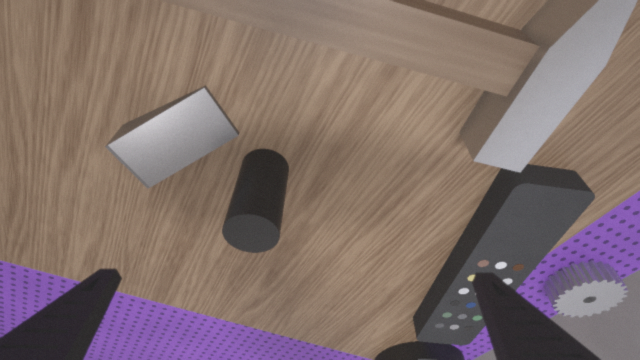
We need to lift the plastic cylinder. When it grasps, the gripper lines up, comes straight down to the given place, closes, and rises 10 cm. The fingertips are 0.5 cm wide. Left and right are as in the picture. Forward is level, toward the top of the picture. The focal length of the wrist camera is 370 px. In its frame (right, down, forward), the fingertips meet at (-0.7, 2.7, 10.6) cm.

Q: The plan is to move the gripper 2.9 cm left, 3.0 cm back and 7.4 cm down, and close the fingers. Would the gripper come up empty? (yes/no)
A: yes

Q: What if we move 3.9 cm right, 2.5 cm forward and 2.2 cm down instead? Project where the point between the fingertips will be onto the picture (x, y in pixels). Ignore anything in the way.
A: (430, 160)

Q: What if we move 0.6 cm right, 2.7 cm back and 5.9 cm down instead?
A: (320, 203)
